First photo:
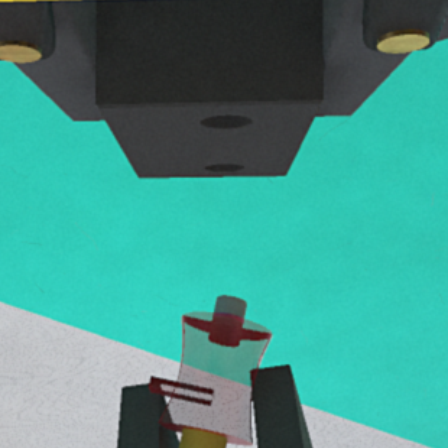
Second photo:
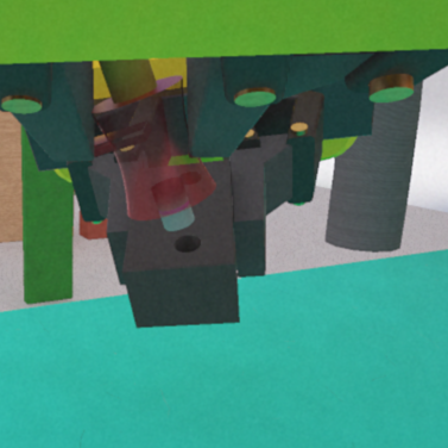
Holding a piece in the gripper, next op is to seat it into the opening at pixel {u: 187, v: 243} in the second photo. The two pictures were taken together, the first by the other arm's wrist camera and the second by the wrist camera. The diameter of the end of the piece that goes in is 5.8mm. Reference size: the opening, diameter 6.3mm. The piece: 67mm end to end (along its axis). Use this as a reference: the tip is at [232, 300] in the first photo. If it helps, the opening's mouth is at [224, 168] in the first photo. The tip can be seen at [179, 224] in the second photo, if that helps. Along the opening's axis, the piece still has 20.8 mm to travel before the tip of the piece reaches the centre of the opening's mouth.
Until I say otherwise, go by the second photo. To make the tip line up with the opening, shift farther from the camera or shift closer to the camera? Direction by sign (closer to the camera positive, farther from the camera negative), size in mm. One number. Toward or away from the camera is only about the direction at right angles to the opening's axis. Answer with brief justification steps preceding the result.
The second photo: tip at [179, 224], opening at [187, 243]
The first photo: tip at [232, 300], opening at [224, 168]
Let g be the gap along the axis, d the offset away from the second photo's camera, and s the offset to the right in the second photo
s ≈ -0.9 mm
In the second photo it looks 3.8 mm out along the axis: 0.77 g + 0.63 d = 3.8
In the first photo it looks 24.3 mm out along the axis: 0.98 g - 0.2 d - 0.02 s = 24.3
Solving: g = 20.8 mm, d = -19.4 mm
=> -19.4
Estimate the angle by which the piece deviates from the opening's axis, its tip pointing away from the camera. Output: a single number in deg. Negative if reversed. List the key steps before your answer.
If it were straight, the piece would be seen about 53° from end-on
It's seen about 70° from end-on
Its tail end leans 70 - 53 = 17° farther from the camera, so its tip points closer to the camera
=> -17
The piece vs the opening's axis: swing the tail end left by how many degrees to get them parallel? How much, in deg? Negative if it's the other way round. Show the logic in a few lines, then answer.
Tip at [179, 224]
30 mm back along its center line: [125, 65]
If it were straight, that would be at [155, 70]
The difference has a component of 30.7 px left
At about 6.22 px/mm, that's 30.7 / 6.22 = 4.9 mm
Its tail end leans asin(4.9 / 30) = 9° that way, so its tip points right
=> -9
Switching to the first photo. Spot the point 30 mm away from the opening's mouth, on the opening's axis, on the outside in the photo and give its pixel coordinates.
[225, 355]
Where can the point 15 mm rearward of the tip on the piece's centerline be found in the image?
[216, 378]
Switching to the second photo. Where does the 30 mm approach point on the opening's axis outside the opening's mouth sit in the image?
[170, 129]
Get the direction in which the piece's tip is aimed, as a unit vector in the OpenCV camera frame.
[0.34, 0.86, 0.38]
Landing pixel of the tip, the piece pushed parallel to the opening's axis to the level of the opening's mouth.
[192, 302]
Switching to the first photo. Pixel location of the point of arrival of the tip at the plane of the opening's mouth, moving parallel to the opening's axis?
[231, 189]
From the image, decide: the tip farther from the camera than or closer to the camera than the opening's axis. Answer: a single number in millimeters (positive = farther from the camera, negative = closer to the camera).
19.4
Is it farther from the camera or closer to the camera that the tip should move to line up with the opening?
closer
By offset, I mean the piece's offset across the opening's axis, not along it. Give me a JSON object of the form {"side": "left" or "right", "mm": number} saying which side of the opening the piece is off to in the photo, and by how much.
{"side": "right", "mm": 1.2}
